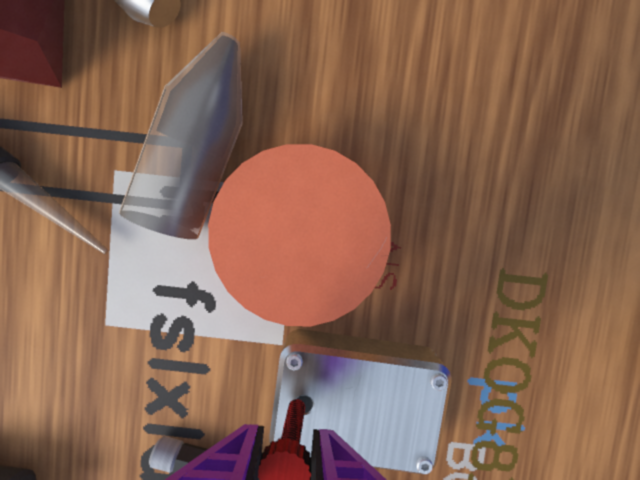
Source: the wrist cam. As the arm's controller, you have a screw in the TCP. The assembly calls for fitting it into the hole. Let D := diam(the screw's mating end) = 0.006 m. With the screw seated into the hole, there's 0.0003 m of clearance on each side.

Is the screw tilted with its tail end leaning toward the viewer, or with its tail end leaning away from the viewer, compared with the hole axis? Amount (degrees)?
5.8° away
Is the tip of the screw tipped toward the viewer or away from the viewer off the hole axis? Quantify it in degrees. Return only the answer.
5.8° toward
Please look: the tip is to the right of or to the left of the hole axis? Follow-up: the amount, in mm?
2.3 mm left
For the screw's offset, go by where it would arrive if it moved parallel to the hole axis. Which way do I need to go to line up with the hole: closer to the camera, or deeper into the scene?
Deeper into the scene.
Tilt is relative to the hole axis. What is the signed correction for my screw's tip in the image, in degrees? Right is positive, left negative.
-1.6°
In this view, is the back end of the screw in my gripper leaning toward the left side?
Yes
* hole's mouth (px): [303, 405]
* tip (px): [296, 406]
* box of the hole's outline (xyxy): [294, 396, 313, 413]
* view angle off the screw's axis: 36.6°
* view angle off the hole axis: 30.4°
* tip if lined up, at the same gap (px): [303, 411]
